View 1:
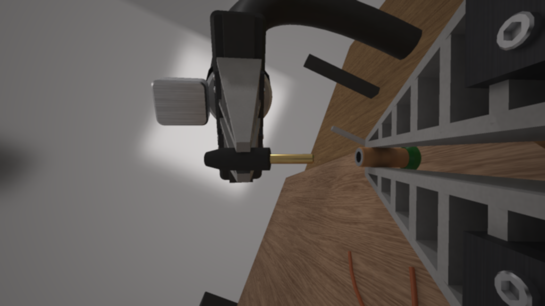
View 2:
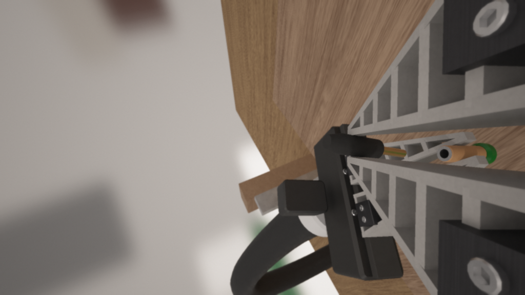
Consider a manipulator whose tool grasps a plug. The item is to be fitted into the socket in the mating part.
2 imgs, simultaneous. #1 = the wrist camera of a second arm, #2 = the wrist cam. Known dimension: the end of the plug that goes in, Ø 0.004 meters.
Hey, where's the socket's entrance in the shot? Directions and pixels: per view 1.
(358, 157)
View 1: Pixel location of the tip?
(313, 158)
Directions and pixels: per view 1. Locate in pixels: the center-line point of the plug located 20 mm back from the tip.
(264, 158)
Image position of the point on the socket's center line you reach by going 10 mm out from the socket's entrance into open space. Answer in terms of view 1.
(335, 156)
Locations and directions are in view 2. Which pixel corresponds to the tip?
(403, 153)
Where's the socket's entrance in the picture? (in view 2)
(444, 153)
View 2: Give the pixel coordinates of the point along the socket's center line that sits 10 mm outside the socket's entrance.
(426, 153)
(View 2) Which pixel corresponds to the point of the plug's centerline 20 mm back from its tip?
(372, 148)
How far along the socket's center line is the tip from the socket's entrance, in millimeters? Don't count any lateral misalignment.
20 mm
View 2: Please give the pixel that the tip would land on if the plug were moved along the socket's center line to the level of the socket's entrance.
(438, 153)
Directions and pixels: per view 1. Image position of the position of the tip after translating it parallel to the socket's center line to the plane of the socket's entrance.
(361, 159)
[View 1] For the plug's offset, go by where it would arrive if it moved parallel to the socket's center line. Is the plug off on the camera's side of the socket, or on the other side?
the camera's side
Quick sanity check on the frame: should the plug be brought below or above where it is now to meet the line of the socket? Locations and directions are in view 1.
Above
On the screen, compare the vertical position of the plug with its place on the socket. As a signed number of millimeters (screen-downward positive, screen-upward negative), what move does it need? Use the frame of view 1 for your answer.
-1 mm
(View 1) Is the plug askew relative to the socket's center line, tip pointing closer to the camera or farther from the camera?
closer
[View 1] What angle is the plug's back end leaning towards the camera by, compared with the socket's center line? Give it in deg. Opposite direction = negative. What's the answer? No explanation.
-13
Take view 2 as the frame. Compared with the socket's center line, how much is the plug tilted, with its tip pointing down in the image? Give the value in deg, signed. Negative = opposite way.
+6
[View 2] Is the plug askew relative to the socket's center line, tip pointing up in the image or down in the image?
down
